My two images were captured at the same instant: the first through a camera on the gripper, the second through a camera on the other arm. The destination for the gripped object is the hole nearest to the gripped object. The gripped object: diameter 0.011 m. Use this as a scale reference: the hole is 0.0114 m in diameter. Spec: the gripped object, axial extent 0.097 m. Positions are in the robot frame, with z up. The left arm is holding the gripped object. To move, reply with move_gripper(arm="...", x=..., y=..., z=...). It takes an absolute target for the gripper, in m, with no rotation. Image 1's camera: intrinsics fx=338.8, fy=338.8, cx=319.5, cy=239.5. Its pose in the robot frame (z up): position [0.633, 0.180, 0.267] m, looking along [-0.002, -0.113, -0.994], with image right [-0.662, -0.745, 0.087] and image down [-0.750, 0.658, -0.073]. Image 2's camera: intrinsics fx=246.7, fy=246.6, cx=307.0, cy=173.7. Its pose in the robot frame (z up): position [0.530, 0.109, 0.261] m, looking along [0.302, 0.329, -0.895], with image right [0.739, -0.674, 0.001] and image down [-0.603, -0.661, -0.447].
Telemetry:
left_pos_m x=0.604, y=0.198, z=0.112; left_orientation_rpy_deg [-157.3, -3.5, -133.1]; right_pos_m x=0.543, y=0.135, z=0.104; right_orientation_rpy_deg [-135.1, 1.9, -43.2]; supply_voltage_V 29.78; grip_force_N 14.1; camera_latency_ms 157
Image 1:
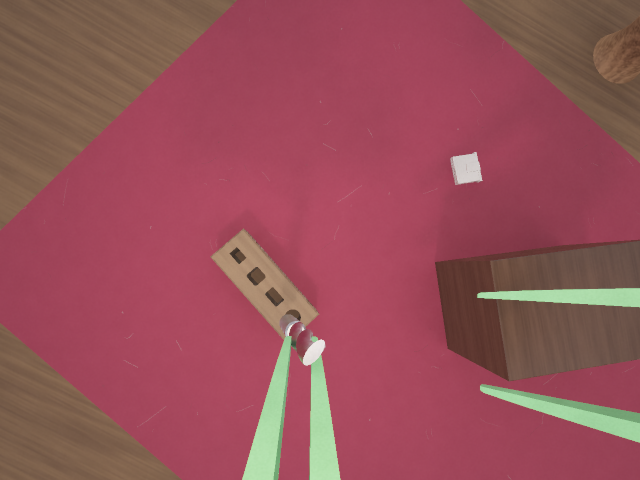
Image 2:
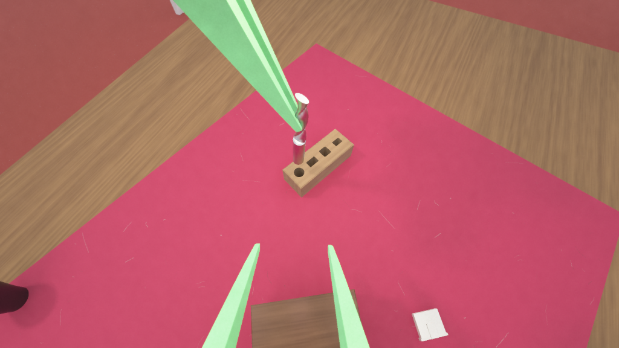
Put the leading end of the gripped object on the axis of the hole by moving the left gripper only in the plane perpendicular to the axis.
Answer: move_gripper(arm="left", x=0.602, y=0.195, z=0.112)

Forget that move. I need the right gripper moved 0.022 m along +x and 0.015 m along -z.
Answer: move_gripper(arm="right", x=0.565, y=0.135, z=0.089)

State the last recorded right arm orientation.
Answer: [-135.1, 1.9, -43.2]
